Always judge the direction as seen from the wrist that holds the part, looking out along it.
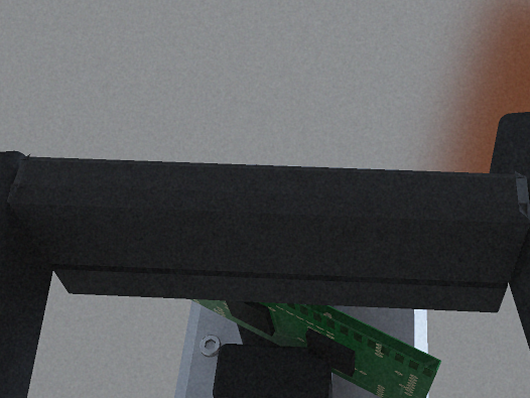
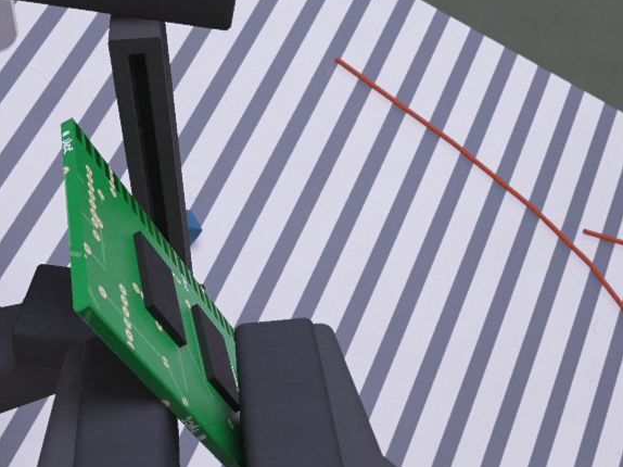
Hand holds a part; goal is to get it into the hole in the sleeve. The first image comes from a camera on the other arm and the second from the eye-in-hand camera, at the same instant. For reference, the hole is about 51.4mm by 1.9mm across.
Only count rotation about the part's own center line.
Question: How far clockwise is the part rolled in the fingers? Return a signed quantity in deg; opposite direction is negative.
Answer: -23
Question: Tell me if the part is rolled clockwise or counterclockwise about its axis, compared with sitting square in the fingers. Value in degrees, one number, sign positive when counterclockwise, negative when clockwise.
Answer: 23
